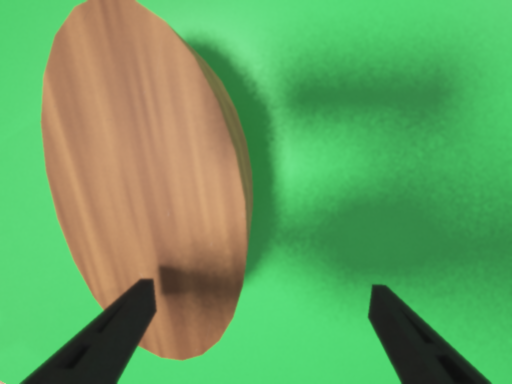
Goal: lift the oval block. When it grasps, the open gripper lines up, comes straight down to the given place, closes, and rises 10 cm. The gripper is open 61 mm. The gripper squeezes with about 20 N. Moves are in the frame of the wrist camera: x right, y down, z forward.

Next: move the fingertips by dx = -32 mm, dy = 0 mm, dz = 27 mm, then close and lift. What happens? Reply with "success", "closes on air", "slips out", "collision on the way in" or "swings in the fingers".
success
